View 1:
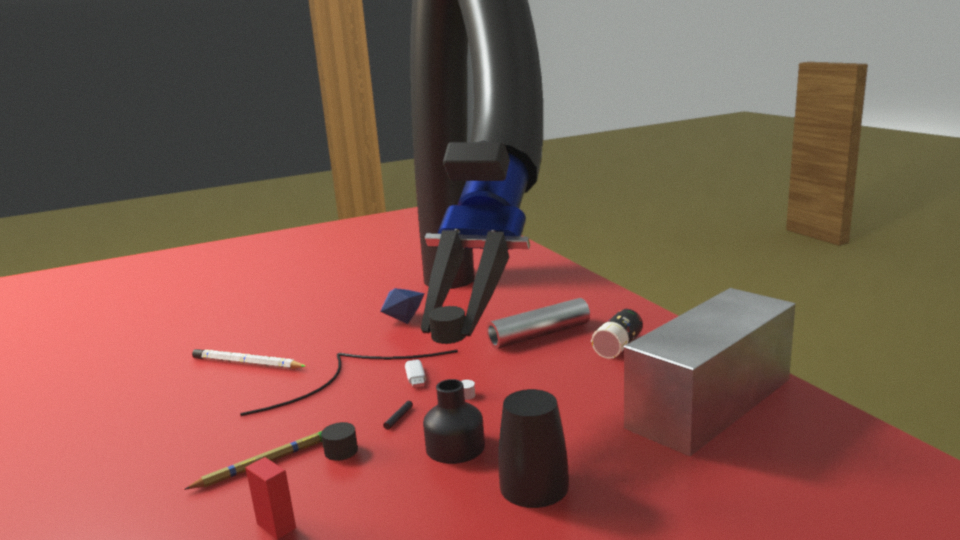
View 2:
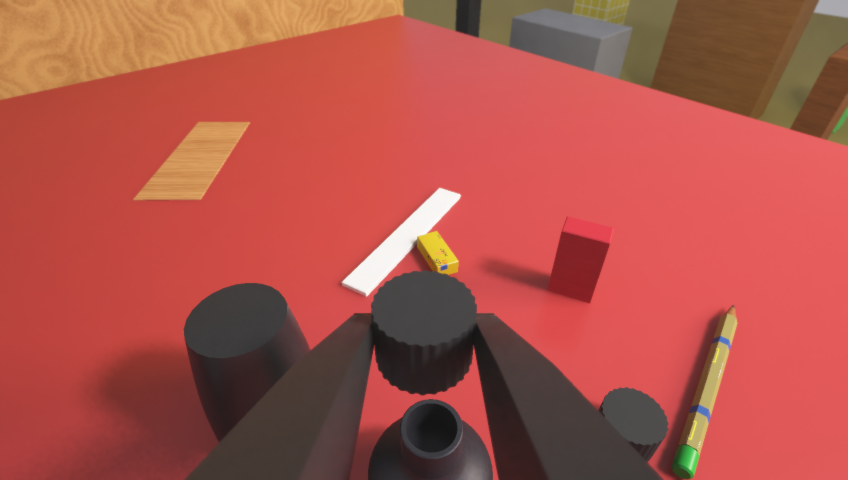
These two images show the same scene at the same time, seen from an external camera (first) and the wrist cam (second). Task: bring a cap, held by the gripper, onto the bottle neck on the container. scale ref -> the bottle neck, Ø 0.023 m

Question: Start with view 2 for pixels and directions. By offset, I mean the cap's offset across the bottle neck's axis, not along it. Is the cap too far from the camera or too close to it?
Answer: Too close to the camera, by 1.1 mm.
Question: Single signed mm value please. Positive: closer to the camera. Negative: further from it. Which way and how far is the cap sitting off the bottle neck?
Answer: 1.1
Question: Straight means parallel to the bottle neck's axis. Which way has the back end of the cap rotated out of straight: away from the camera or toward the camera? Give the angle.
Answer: Away from the camera, 2°
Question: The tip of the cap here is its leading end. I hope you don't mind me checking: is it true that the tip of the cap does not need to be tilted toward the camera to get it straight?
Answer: Yes
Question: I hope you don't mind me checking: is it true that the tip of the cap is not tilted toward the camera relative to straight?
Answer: No
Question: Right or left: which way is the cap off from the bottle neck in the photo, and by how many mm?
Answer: Left, 2.8 mm
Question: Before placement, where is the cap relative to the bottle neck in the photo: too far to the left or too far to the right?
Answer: It's too far to the left.
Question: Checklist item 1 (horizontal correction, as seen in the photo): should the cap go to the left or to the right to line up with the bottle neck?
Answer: Right
